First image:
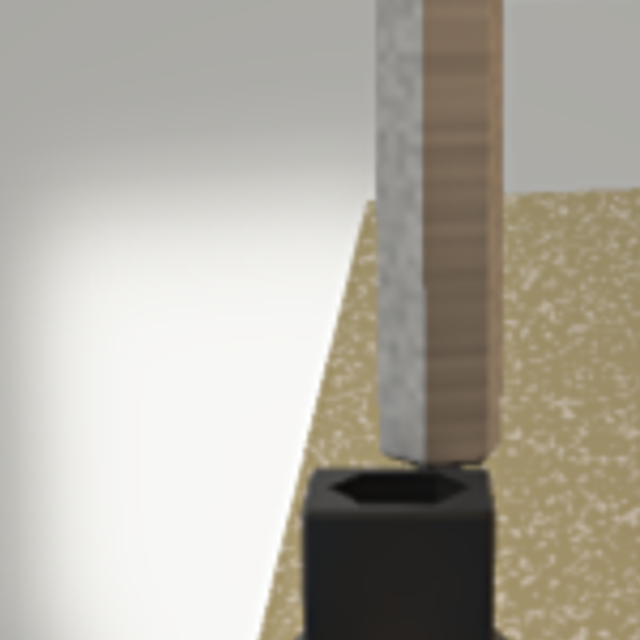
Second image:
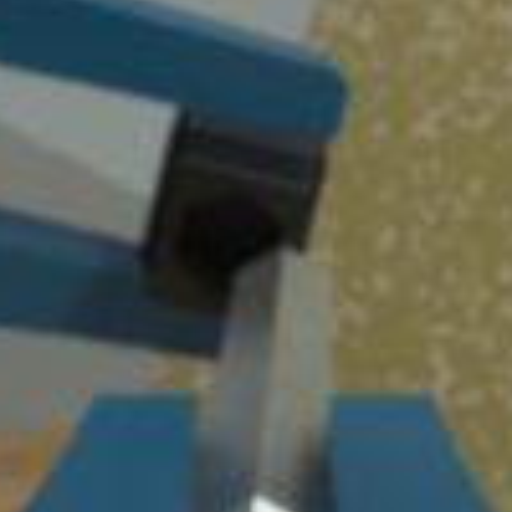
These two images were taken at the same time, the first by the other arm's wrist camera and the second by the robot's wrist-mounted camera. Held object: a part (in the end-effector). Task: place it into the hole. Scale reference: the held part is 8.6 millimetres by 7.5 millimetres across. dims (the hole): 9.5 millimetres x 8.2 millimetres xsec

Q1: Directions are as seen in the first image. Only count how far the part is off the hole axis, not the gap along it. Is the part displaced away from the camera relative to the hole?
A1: Yes
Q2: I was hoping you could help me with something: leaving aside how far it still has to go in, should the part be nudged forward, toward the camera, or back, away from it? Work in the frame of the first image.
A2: forward
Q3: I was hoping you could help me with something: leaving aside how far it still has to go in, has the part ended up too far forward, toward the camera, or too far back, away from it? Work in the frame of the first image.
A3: back
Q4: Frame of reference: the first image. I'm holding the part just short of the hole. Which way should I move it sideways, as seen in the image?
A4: Left.
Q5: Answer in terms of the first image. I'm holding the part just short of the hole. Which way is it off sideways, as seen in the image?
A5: Right.
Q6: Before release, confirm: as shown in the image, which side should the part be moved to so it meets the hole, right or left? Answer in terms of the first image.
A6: Left
